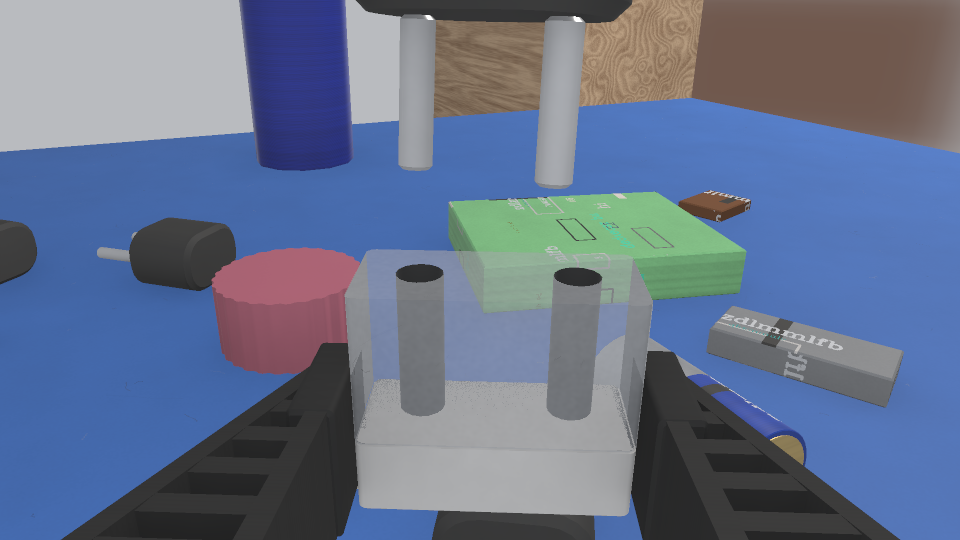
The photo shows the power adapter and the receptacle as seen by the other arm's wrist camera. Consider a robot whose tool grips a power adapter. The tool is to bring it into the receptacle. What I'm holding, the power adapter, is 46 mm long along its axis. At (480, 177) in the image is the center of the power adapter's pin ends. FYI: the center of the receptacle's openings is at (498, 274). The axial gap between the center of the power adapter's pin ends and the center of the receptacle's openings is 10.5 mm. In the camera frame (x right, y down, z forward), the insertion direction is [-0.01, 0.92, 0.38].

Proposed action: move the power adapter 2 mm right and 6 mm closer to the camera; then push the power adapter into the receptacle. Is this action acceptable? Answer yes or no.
No. Swing the power adapter's top 6 degrees closer to the camera, pivoting on its tip. Twist it 26 degrees counterclockwise, as seen from its top. Then make that move, and slide it straight in.

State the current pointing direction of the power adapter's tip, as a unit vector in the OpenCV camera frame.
[-0.04, 0.96, 0.28]

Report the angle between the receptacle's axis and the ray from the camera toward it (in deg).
67 degrees

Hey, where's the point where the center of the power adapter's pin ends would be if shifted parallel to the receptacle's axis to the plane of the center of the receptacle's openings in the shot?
(480, 256)

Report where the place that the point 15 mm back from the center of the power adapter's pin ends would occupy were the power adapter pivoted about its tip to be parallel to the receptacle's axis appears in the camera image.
(482, 48)

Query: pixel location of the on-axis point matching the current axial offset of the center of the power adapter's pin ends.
(500, 190)
